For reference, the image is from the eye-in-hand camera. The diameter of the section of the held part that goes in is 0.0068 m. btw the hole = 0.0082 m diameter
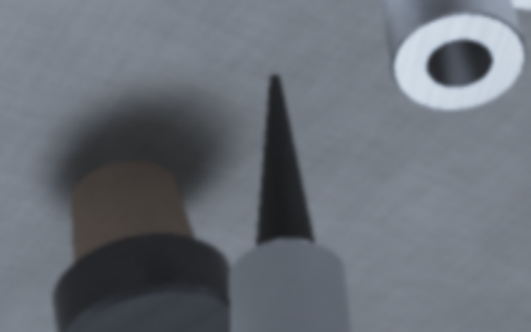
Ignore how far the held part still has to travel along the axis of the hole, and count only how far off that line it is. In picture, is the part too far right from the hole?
No

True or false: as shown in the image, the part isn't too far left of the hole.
False
